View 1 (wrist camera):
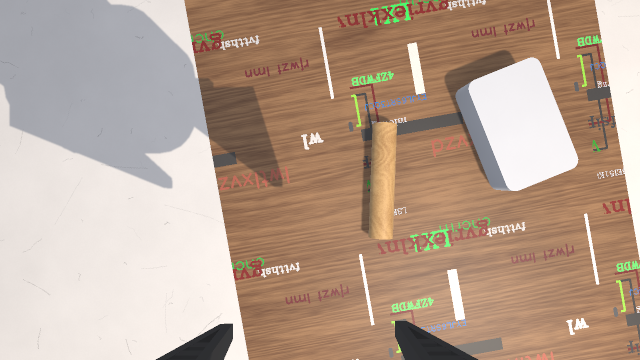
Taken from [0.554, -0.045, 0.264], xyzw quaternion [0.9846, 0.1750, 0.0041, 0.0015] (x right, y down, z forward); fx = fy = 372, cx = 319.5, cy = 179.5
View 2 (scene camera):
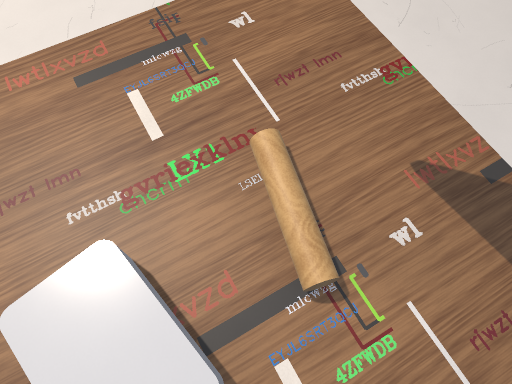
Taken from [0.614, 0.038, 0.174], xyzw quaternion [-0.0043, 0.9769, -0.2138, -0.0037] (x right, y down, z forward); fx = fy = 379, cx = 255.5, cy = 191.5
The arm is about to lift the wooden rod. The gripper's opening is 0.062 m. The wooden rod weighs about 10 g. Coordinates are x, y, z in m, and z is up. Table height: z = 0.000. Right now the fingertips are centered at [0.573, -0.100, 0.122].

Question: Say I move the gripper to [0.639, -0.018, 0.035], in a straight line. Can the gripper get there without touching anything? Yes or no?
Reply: Yes

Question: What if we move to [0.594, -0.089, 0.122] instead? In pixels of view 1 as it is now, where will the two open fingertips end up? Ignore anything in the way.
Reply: [294, 325] and [456, 322]

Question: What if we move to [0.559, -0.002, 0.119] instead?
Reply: [286, 81] and [446, 79]

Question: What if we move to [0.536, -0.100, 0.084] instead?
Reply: [180, 273] and [308, 271]
